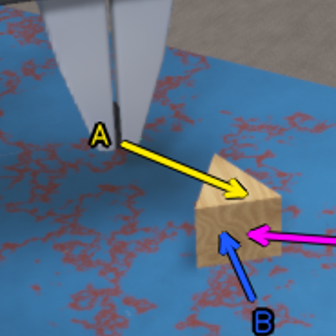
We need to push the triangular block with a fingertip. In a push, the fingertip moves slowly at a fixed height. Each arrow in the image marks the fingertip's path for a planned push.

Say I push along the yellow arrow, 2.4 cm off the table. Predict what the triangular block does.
It slides, and turns clockwise by about 60° (seen from above).
